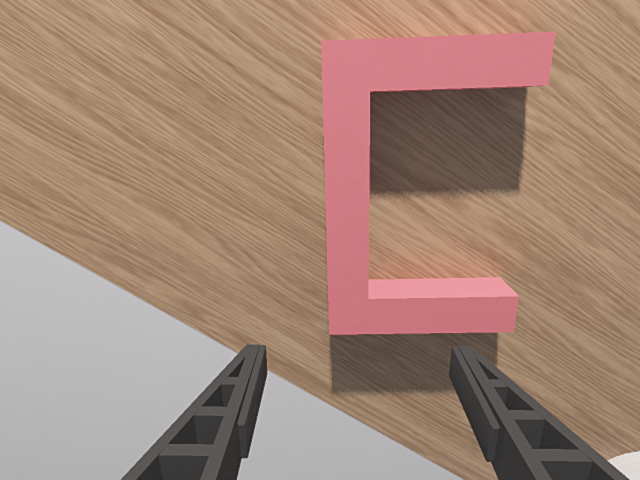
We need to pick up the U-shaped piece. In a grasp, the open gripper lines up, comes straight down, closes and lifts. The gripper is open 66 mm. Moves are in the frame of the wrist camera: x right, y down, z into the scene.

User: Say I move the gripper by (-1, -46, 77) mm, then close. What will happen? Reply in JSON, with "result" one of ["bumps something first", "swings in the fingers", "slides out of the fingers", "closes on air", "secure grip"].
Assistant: {"result": "closes on air"}

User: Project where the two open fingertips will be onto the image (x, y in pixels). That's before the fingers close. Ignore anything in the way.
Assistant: (282, 235) and (402, 235)

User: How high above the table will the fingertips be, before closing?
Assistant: 40 mm

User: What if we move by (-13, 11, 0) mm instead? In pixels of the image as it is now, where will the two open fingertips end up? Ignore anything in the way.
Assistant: (232, 388) and (415, 390)

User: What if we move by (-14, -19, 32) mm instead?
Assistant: (245, 294) and (394, 295)
